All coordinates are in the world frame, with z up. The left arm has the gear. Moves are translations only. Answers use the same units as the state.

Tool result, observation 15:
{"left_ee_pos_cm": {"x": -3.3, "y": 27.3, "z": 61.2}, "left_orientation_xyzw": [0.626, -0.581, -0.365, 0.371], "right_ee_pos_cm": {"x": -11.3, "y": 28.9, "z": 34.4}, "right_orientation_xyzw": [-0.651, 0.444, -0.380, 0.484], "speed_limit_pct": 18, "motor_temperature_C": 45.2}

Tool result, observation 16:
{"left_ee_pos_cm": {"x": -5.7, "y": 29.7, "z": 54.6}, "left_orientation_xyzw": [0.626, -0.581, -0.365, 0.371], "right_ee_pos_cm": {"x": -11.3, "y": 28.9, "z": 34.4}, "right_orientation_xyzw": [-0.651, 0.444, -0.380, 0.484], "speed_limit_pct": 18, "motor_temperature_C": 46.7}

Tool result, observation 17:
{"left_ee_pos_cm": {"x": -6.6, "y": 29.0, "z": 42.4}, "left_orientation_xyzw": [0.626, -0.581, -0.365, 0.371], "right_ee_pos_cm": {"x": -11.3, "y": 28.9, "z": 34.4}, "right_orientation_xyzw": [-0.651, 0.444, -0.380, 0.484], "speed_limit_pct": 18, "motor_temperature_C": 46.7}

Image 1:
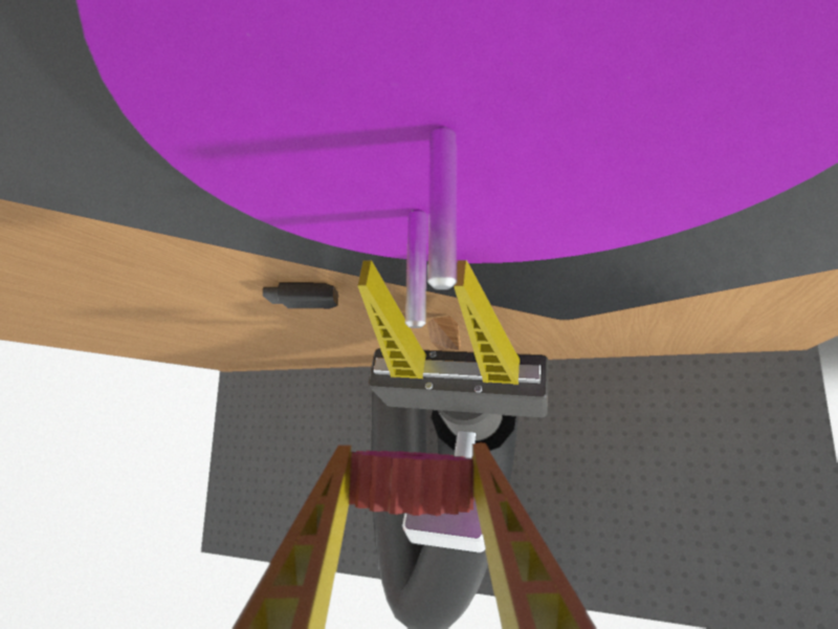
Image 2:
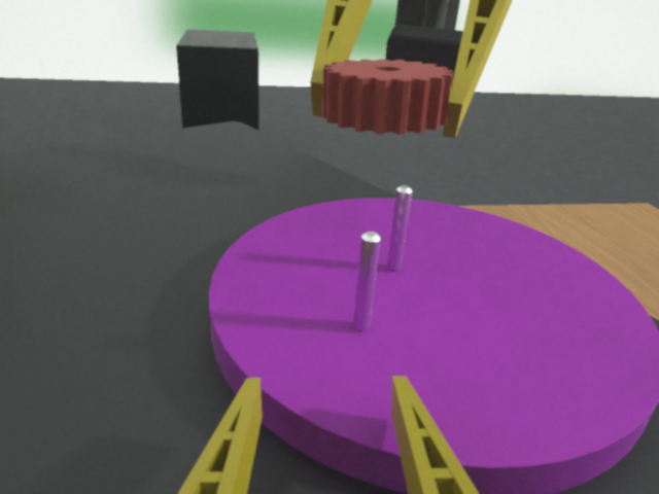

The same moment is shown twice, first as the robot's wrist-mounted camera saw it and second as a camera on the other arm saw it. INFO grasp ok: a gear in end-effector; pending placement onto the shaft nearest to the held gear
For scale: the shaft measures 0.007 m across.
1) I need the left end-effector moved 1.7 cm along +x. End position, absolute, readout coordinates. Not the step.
{"x": -4.9, "y": 29.0, "z": 42.4}

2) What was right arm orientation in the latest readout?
[-0.651, 0.444, -0.380, 0.484]
